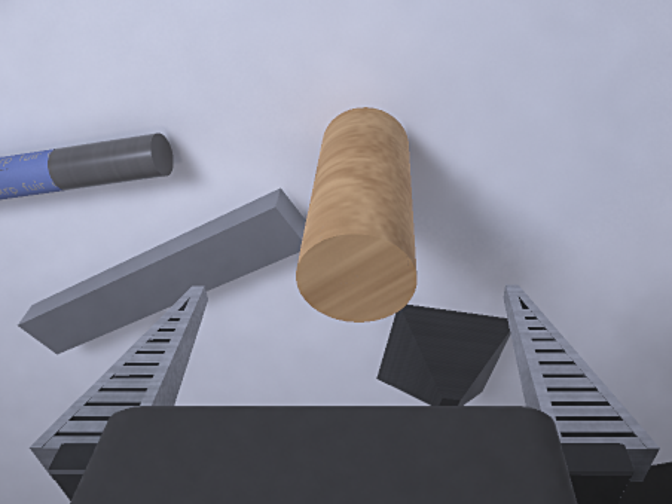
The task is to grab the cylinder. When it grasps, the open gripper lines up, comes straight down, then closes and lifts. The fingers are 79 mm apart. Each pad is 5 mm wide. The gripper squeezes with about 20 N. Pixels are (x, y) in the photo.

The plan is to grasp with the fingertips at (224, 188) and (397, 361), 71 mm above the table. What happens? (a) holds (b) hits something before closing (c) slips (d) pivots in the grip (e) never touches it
c
